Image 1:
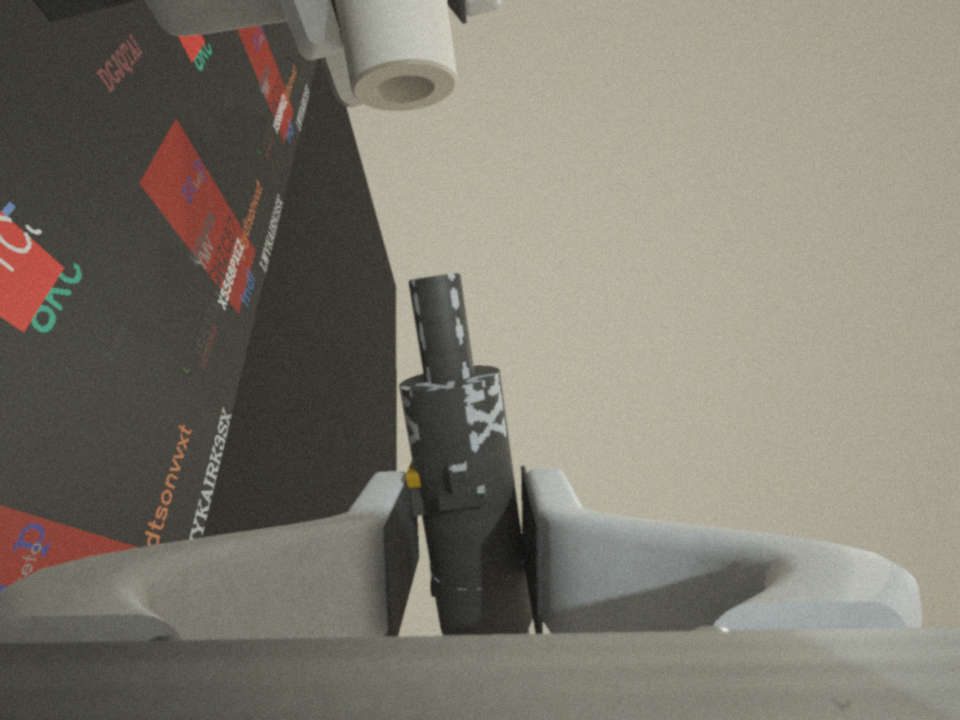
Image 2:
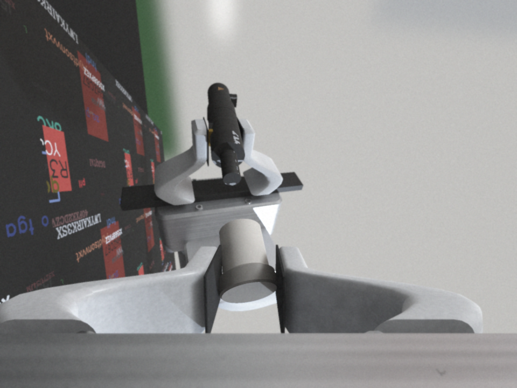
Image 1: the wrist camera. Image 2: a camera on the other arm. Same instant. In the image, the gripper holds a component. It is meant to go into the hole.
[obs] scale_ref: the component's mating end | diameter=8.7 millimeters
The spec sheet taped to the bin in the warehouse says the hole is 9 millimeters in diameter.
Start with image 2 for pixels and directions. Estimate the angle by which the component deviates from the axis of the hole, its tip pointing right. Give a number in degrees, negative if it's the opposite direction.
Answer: 0
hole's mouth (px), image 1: x=405, y=89
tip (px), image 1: x=434, y=276
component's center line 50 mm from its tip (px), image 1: x=476, y=552
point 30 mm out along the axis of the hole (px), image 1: x=436, y=288
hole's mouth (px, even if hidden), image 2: x=239, y=230
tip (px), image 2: x=231, y=179
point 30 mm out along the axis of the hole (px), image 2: x=231, y=176
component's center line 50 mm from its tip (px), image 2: x=222, y=121
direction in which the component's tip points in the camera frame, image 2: [0.18, 0.74, -0.65]
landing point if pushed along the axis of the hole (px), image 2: x=239, y=230
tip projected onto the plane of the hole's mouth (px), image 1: x=405, y=90

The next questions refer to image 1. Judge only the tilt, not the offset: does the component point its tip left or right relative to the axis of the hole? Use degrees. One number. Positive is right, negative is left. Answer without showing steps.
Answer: 0
